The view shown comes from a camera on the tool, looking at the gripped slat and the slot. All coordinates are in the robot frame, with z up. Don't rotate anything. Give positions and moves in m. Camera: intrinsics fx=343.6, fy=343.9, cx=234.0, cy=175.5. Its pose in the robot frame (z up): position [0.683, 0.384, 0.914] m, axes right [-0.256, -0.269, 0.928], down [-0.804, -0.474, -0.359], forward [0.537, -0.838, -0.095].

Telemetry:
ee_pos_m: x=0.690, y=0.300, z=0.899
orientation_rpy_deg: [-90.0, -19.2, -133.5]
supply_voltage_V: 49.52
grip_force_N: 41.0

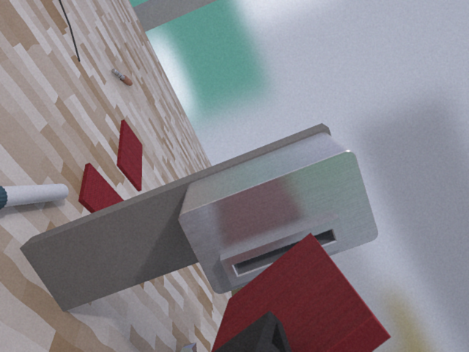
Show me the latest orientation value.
[-90.0, -19.2, -133.5]
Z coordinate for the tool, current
0.899 m
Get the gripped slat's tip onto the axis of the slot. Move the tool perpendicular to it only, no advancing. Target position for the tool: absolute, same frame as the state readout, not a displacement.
x=0.690, y=0.300, z=0.906
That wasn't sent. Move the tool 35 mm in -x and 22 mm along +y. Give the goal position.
x=0.655, y=0.322, z=0.899
